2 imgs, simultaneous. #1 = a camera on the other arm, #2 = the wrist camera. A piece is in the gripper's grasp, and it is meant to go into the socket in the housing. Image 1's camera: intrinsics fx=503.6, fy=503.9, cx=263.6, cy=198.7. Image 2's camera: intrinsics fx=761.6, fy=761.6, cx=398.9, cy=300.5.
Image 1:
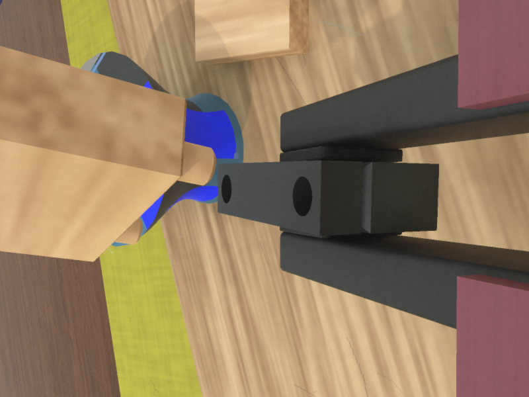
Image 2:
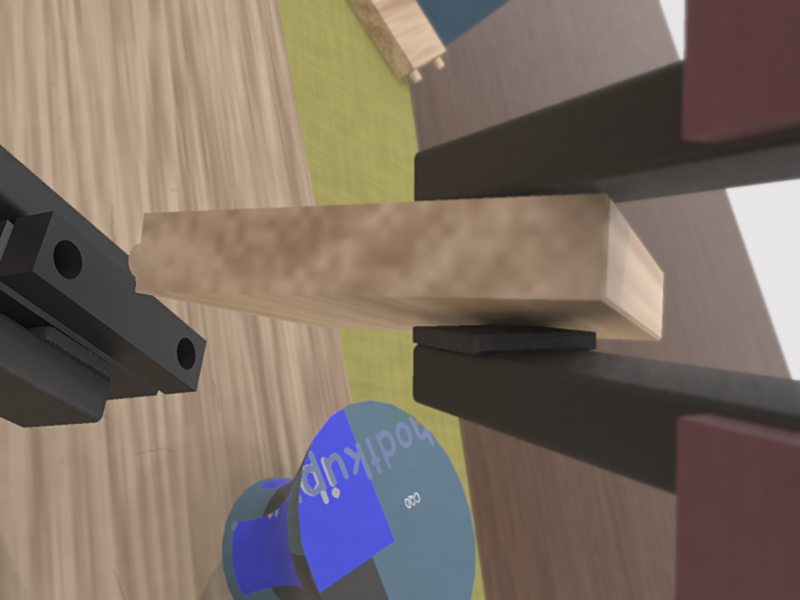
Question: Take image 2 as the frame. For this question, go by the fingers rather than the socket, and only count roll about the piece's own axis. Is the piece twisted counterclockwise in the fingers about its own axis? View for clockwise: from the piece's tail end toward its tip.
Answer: No
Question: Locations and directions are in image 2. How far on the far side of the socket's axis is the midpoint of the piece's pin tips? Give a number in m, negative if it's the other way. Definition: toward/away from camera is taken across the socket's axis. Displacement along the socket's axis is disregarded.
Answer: -0.001
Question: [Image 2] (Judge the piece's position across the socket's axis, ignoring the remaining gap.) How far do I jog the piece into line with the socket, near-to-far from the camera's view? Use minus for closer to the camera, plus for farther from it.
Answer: +1 mm
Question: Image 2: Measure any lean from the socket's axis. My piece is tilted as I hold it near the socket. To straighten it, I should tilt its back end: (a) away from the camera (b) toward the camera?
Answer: a
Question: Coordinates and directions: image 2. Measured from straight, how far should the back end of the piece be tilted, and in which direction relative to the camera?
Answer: 8.2°, away from the camera
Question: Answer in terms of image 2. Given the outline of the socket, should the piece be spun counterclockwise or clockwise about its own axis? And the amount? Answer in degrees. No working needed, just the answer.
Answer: 21.9° clockwise
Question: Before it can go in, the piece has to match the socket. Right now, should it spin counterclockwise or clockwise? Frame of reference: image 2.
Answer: clockwise
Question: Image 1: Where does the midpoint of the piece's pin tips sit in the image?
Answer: (168, 204)
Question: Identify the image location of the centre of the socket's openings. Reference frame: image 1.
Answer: (258, 192)
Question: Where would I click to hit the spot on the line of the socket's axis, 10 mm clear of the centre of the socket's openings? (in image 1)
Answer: (206, 192)
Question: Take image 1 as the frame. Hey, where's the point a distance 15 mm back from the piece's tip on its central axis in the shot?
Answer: (73, 187)
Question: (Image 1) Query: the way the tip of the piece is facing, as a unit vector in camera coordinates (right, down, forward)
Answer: [0.87, 0.18, 0.46]
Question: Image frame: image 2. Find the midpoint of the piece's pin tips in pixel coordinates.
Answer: (213, 279)
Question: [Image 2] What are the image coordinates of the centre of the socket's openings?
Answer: (133, 311)
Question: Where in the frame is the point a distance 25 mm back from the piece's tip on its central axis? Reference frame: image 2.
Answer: (347, 280)
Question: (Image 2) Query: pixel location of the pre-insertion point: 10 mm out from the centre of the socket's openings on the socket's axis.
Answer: (183, 304)
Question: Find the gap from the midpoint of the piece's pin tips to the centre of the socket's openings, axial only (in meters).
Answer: 0.017
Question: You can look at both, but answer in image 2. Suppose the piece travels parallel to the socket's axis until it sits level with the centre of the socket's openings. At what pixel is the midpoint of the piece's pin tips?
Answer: (124, 292)
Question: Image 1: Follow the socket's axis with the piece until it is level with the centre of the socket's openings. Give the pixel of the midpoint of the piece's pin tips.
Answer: (265, 203)
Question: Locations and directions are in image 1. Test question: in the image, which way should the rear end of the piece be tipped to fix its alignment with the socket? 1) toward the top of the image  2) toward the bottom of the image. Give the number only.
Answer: 2
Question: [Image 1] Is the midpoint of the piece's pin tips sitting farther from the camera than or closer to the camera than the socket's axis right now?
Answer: Closer
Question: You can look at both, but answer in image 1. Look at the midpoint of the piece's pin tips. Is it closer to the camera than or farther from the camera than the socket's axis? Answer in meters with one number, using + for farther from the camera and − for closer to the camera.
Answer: -0.003
